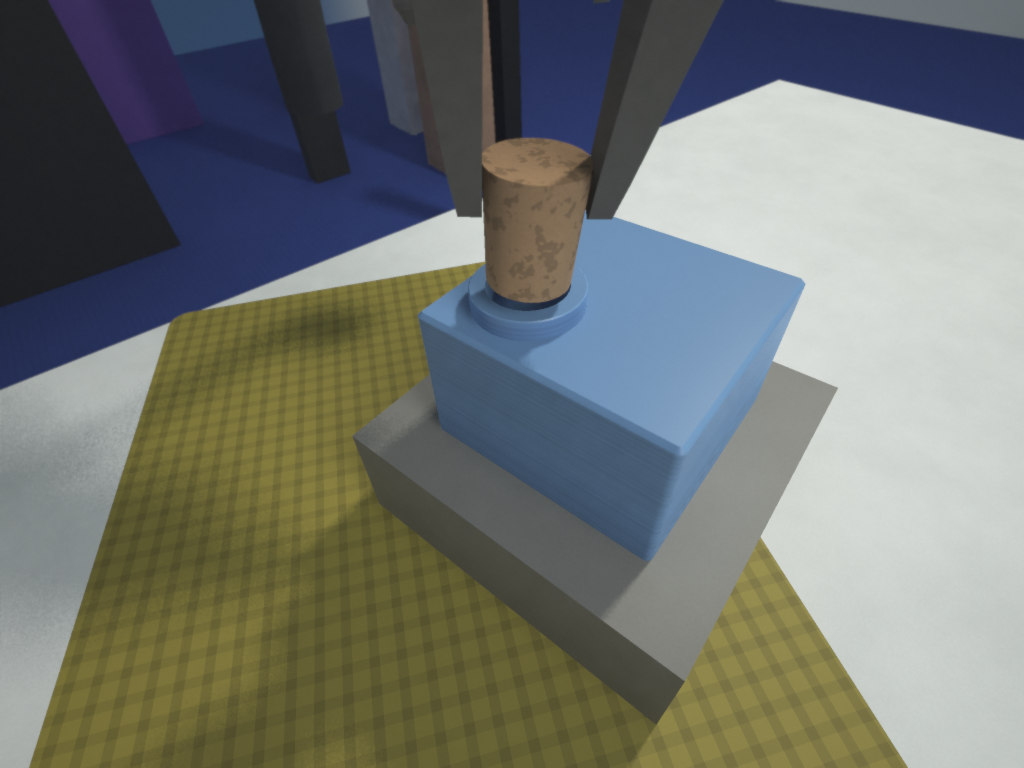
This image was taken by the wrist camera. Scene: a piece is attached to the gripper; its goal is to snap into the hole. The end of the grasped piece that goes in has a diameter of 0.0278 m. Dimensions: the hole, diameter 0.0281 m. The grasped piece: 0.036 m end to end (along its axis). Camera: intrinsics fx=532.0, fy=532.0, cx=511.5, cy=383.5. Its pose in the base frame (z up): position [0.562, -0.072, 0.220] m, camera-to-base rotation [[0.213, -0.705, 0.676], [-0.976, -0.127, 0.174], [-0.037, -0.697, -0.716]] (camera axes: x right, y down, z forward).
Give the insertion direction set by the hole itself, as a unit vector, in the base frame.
[0.00, 0.00, -1.00]

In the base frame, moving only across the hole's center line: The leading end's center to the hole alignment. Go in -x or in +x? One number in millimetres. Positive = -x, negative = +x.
-6.0

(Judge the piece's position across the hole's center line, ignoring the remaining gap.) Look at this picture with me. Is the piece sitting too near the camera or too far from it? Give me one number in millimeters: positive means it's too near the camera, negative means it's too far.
+6.2 mm

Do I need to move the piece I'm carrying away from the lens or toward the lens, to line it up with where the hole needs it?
I need to move it away from the lens.

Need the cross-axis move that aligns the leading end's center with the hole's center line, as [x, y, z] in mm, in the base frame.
[6.0, 1.6, 0.0]

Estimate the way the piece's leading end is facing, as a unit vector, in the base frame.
[-0.02, 0.08, -1.00]

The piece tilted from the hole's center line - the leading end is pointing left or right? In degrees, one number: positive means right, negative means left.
-5

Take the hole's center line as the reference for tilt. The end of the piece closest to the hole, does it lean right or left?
It leans left.

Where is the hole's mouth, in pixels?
[527, 284]

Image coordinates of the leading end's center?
[528, 276]

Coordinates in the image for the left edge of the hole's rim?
[484, 285]

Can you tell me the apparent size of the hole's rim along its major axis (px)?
86 px

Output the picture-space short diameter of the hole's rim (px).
50 px

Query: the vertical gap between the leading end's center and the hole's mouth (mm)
7.1 mm

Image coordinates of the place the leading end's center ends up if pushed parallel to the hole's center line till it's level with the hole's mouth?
[528, 295]

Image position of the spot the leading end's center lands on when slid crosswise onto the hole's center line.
[527, 265]

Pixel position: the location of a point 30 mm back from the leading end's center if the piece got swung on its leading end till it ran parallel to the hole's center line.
[527, 182]

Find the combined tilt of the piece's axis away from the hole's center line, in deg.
5°
